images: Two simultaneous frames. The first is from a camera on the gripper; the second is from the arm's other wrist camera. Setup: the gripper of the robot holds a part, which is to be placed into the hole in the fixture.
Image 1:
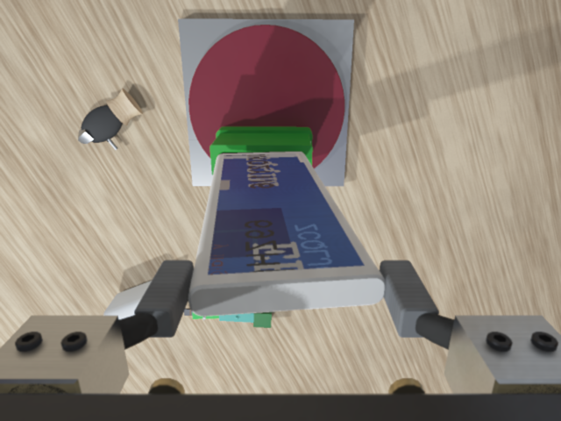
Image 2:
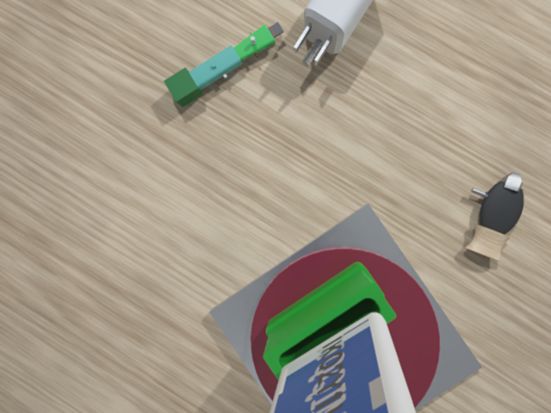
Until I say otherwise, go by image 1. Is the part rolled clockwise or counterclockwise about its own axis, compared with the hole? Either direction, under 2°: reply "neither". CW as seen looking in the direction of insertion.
neither

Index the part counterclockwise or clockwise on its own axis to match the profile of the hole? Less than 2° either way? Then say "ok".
ok
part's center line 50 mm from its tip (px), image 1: (267, 189)
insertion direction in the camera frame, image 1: [0.00, -0.37, 0.93]
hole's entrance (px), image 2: (329, 336)
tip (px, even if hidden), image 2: (332, 348)
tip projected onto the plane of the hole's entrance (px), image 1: (262, 156)
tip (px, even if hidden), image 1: (261, 160)
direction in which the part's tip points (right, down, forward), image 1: [-0.11, -0.36, 0.92]

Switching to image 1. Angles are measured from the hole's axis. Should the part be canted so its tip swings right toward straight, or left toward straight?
Right

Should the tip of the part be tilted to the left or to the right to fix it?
The tip should be tilted to the right.

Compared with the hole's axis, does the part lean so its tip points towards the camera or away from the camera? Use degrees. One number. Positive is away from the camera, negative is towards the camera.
2

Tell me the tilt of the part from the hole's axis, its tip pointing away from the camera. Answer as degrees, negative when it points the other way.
2
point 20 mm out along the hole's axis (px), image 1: (259, 170)
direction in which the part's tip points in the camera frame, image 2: [0.14, -0.07, 0.99]
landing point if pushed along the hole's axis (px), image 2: (331, 341)
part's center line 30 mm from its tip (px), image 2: (331, 388)

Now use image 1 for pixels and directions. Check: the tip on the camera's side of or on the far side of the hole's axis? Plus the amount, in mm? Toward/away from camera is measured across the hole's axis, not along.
camera's side, 2.5 mm

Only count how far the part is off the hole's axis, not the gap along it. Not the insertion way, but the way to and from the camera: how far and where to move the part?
2.5 mm farther from the camera
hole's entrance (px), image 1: (261, 160)
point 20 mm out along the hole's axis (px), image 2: (332, 354)

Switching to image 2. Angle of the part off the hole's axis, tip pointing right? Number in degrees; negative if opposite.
6
